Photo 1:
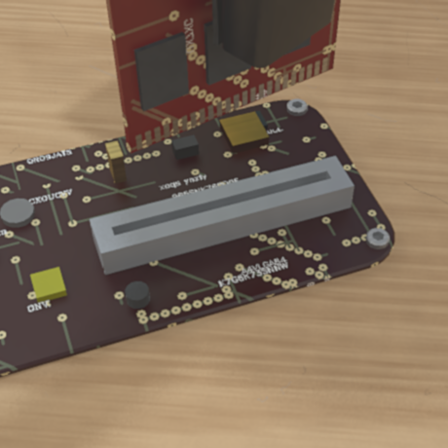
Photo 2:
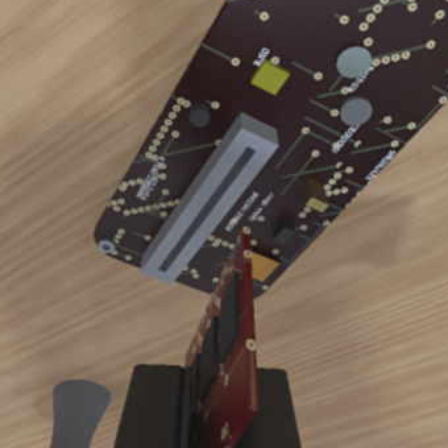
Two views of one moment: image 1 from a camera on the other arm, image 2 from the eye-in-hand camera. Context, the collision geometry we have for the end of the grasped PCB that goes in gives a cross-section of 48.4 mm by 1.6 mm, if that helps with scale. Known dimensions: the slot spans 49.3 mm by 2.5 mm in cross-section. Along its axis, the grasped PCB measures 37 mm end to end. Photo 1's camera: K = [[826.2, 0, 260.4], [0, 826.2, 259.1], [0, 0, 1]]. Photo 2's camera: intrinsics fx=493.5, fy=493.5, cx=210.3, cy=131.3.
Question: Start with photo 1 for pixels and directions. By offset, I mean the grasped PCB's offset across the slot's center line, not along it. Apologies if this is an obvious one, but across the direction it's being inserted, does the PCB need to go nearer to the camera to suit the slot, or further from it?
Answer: nearer
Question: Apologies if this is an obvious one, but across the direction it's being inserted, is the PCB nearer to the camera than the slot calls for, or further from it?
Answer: further
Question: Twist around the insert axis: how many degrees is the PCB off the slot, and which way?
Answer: 13°, counterclockwise
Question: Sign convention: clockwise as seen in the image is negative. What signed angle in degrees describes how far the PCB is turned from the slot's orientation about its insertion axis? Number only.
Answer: 13
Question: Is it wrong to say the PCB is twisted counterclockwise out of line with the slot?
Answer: No
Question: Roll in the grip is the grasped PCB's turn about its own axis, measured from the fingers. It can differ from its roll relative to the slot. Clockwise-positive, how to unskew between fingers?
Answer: -15°
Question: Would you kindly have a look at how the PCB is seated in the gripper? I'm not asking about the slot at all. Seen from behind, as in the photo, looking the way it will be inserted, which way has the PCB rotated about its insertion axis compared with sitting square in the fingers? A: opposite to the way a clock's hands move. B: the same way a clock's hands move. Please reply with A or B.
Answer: B
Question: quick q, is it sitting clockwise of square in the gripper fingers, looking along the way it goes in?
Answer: yes
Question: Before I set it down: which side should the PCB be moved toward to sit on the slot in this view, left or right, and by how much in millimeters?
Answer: Left, 2 millimeters
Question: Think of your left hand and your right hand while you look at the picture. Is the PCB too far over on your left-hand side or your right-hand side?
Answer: It's too far over on the right-hand side.
